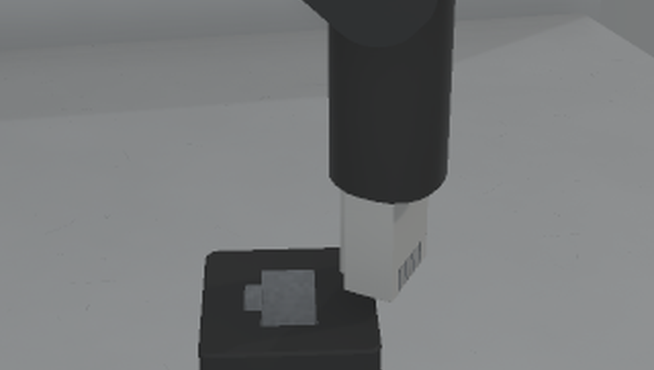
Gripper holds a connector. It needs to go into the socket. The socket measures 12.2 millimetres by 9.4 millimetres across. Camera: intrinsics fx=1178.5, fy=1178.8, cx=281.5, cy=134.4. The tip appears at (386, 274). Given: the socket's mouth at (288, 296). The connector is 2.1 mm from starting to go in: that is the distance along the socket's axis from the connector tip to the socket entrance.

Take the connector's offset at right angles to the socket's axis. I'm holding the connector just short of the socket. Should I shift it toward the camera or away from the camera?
I should shift it toward the camera.
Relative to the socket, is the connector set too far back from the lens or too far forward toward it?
Too far back from the lens, 2.2 mm.
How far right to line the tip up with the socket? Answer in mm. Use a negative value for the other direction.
-12.9
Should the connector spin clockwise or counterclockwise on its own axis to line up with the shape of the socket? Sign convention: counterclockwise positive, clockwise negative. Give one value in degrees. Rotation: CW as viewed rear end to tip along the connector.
29
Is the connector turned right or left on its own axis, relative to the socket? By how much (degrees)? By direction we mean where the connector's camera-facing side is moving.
left, 29°
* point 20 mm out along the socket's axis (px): (284, 164)
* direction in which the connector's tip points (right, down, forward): [0.03, 0.88, 0.47]
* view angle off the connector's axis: 55°
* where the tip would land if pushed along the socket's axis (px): (385, 287)
